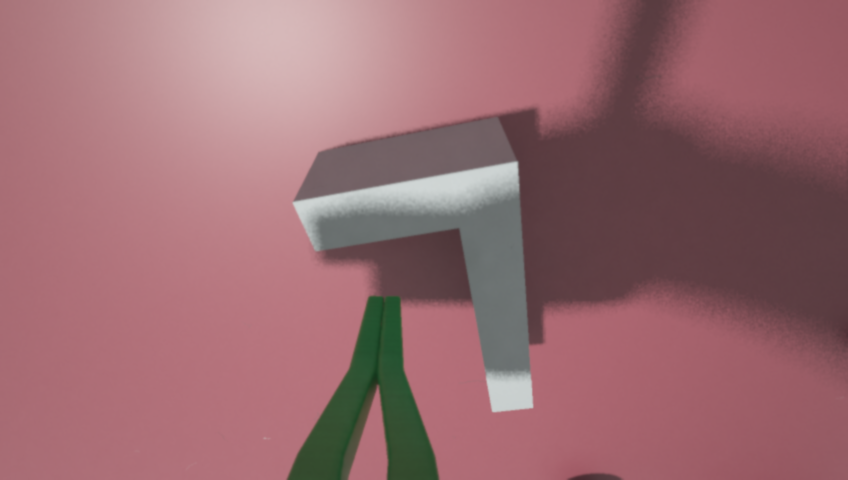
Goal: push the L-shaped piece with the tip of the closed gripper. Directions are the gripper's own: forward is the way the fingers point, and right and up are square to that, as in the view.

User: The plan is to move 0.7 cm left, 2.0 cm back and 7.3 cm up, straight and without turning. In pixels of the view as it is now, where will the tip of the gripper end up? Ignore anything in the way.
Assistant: (308, 72)

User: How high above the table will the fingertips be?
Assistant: 4.5 cm

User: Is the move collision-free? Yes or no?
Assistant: Yes

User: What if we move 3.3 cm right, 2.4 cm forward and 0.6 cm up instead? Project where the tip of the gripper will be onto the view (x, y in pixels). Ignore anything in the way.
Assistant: (486, 244)

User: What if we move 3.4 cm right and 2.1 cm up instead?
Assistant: (507, 255)

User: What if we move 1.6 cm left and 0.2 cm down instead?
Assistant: (332, 311)
